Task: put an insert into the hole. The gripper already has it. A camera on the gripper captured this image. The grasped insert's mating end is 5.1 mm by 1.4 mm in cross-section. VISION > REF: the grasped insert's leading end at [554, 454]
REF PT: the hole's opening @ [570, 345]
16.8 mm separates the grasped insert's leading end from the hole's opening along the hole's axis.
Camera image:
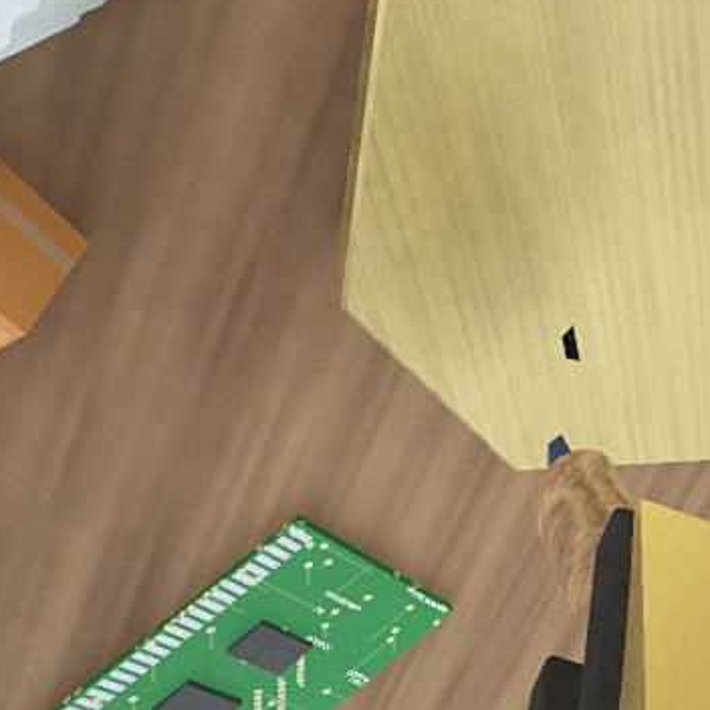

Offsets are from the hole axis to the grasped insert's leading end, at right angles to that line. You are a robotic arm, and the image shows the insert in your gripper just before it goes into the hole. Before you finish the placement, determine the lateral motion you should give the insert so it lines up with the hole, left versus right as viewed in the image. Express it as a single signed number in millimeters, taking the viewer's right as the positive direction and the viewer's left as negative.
+6.7 mm

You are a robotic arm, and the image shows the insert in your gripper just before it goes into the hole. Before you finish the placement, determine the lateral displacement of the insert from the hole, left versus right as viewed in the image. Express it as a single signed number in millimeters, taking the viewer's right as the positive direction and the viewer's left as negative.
-6.7 mm

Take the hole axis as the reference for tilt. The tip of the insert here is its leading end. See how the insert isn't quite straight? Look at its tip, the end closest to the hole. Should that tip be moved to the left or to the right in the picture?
Right

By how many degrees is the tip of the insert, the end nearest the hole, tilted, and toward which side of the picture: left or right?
4° to the left
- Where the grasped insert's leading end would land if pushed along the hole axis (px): [518, 365]

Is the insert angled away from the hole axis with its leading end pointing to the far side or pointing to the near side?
Near side

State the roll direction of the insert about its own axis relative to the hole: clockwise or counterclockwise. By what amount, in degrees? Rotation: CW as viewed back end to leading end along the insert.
10° clockwise

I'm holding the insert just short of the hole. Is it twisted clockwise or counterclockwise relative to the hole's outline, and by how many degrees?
Clockwise, 10 degrees.
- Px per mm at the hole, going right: 8.0
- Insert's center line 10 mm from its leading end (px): [590, 524]
